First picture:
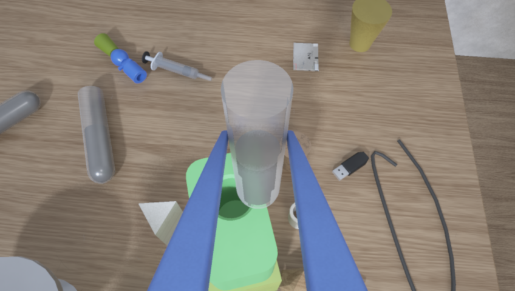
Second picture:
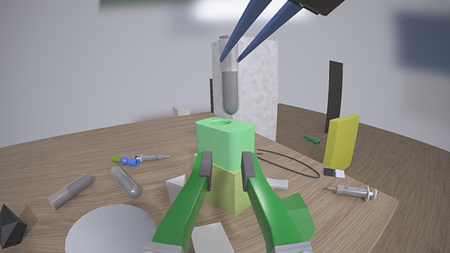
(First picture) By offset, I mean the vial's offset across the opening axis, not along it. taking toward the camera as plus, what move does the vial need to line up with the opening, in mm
-3.0 mm
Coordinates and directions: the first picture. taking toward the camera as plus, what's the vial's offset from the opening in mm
+3.0 mm
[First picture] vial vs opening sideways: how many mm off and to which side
17.2 mm, right
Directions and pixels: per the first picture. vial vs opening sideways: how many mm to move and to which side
17.2 mm, left
